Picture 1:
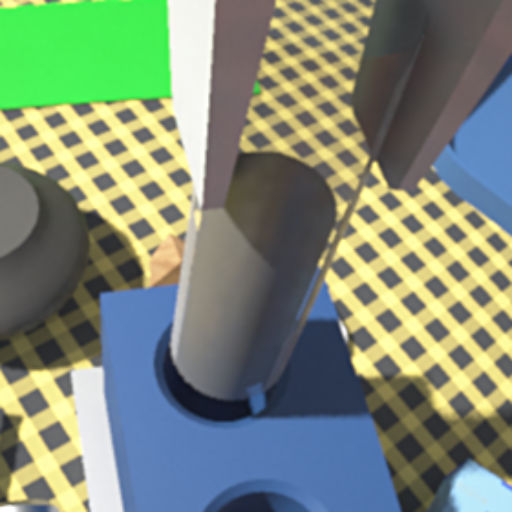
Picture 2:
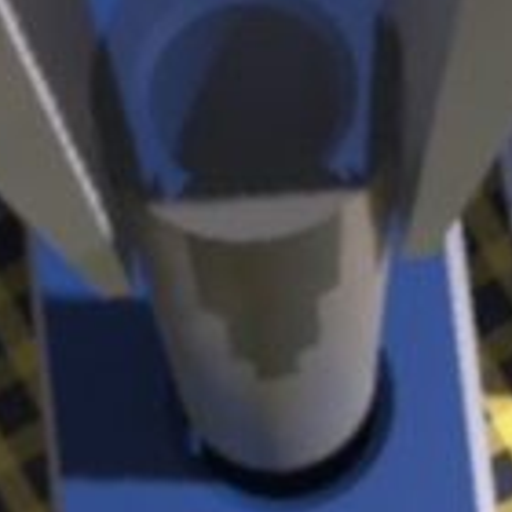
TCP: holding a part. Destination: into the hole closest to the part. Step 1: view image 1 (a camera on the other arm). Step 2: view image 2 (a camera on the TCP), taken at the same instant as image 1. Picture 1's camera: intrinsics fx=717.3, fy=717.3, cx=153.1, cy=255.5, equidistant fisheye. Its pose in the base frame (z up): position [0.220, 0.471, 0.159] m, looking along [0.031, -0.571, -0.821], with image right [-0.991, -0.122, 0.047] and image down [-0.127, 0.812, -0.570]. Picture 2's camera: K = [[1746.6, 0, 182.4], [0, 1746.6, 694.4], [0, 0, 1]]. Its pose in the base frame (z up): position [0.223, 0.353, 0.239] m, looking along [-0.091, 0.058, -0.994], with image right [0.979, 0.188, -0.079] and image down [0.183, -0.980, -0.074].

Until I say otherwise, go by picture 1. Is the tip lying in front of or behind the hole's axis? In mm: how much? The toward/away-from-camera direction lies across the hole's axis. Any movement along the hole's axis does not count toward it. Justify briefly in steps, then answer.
Picture 1: tip at (229, 348), hole at (222, 364)
Picture 2: tip at (276, 375), hole at (279, 399)
Let g be the gap along the axis, d the offset away from picture 1's camera, and s the offset to the right in picture 1
s ≈ 0.4 mm
In picture 1 it looks 3.4 mm out along the axis: 0.46 g + 0.89 d = 3.4
In picture 2 it looks 2.8 mm out along the axis: 0.24 g - 0.87 d + 0.44 s = 2.8
Solving: g = 8.6 mm, d = -0.6 mm
Final answer: 0.6 mm in front
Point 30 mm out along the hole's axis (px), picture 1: (244, 287)
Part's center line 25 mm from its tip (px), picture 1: (249, 279)
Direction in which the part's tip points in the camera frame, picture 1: [-0.05, 0.57, 0.82]
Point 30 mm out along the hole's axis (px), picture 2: (272, 332)
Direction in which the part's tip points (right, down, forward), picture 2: [0.08, 0.07, 0.99]
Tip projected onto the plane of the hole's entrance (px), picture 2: (278, 393)
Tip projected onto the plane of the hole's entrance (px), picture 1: (223, 367)
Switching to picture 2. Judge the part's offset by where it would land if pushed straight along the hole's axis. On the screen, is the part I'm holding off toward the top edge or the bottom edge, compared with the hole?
top
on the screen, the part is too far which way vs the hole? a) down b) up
b
